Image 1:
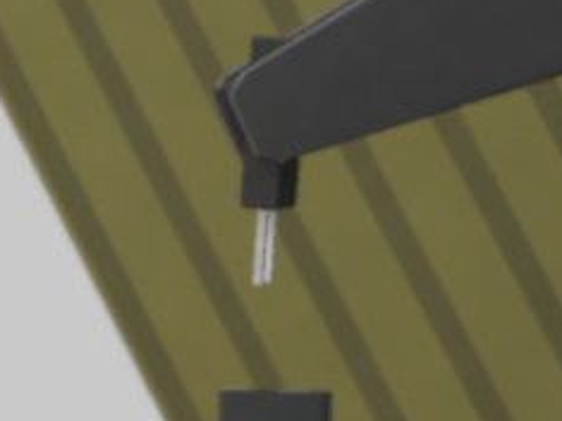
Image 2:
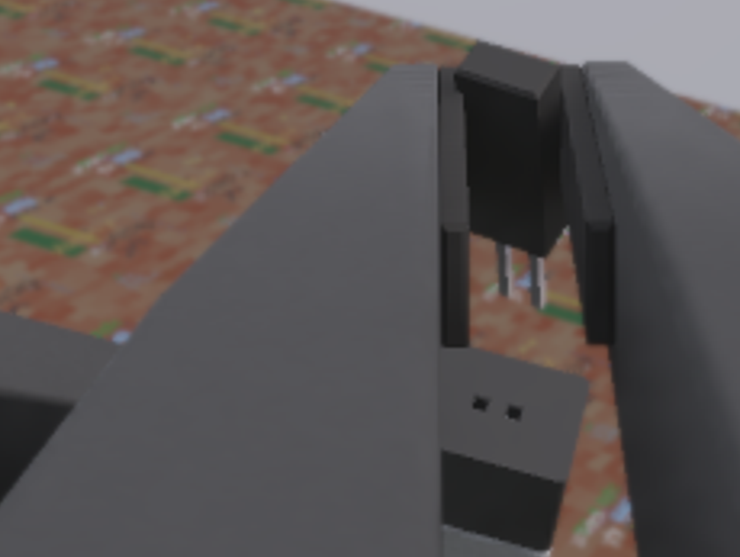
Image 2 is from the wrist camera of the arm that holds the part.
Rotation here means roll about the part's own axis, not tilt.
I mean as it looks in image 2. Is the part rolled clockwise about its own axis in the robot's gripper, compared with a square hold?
Yes

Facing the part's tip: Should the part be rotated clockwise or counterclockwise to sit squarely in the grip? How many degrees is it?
Clockwise, 28°
